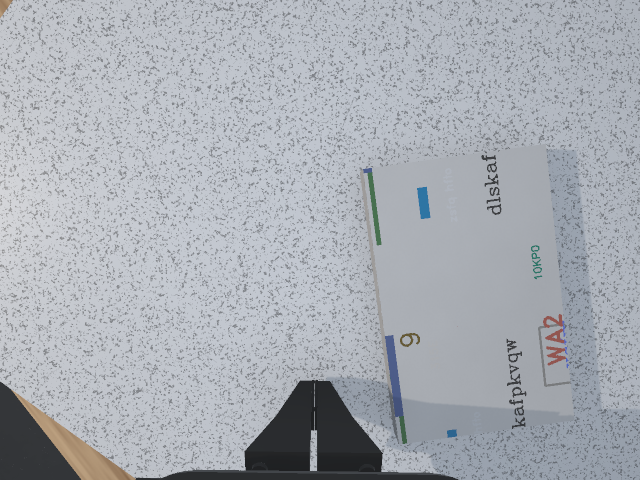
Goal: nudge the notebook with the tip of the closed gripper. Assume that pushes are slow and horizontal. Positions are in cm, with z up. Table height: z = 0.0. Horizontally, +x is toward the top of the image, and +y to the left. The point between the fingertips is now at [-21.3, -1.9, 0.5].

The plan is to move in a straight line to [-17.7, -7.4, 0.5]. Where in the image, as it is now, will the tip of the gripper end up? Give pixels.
[428, 317]

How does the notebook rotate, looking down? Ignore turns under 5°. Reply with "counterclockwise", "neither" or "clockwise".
neither

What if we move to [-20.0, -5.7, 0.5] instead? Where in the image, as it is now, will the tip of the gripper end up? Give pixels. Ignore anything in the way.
[393, 366]

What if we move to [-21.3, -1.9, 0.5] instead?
[314, 391]
